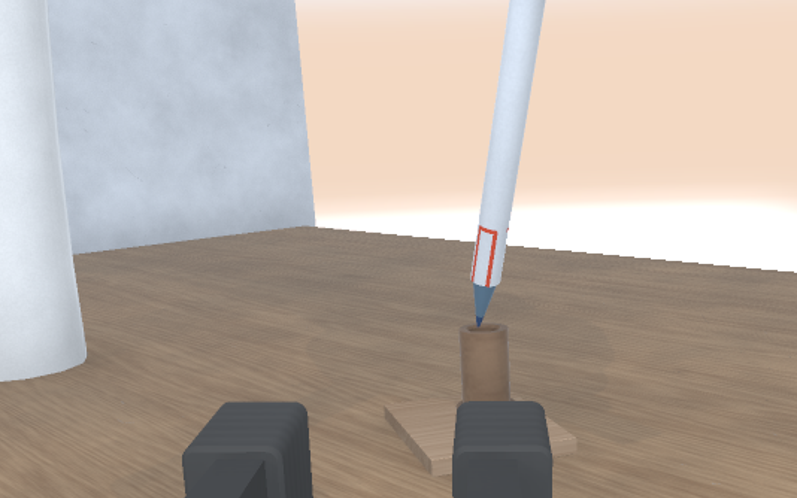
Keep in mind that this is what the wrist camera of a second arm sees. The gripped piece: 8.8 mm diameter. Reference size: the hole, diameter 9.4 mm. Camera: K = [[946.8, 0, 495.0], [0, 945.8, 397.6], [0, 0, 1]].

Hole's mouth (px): [483, 328]
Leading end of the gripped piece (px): [478, 326]
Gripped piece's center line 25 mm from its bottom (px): [489, 251]
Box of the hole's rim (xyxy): [467, 324, 498, 331]
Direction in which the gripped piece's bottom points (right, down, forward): [-0.14, 0.81, 0.56]
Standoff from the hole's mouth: 0.9 mm
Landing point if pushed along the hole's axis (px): [478, 329]
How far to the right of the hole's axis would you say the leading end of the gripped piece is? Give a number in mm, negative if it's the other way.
-1.5
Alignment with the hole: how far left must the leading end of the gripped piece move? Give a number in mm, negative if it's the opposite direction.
-1.5
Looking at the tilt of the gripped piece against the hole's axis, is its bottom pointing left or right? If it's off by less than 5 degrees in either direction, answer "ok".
Left
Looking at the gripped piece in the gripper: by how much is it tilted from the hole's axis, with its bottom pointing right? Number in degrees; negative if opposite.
-10
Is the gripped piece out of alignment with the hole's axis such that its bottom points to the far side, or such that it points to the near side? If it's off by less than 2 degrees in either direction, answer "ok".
Far side
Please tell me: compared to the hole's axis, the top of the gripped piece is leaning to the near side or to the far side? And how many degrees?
19 degrees to the near side
